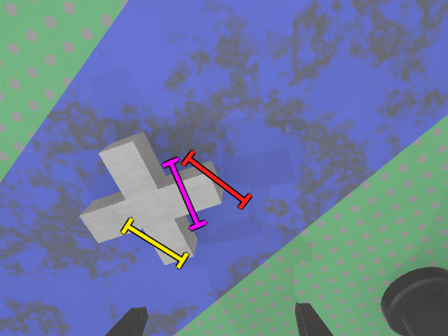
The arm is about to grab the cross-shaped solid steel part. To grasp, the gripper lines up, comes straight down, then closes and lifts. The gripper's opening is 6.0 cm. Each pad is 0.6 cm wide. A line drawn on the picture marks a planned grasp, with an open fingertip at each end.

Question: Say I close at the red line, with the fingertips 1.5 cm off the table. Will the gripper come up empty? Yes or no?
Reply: Yes
